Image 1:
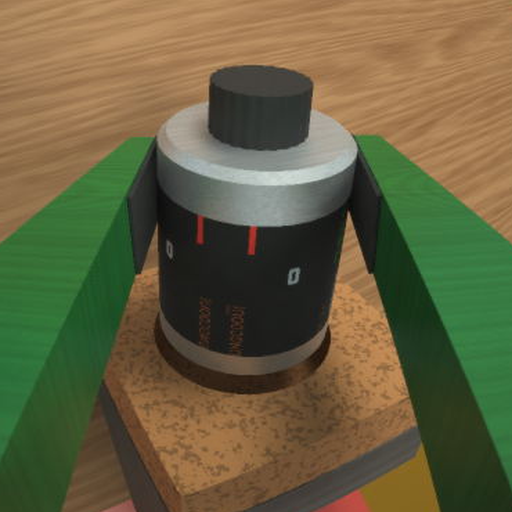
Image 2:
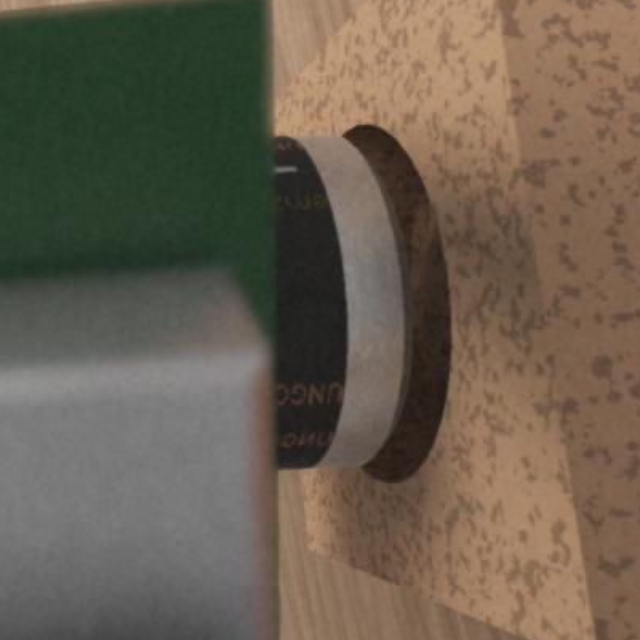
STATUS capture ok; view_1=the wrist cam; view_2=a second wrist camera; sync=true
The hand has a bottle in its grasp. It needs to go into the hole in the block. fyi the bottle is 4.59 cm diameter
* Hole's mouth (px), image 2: [365, 300]
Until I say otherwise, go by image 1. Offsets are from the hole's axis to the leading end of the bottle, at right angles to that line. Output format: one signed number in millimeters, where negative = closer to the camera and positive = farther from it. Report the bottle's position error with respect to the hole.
1.2
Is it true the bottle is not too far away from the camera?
No
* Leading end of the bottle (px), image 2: [346, 297]
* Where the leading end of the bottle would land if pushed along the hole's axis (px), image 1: [243, 325]
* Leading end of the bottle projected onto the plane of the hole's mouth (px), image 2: [362, 297]
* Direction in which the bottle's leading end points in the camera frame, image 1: [-0.04, 0.92, 0.38]
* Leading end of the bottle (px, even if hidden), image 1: [243, 320]
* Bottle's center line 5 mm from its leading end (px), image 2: [310, 299]
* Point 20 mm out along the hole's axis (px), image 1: [247, 272]
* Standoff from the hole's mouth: 2.2 mm
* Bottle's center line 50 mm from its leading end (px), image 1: [256, 157]
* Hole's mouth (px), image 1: [242, 328]
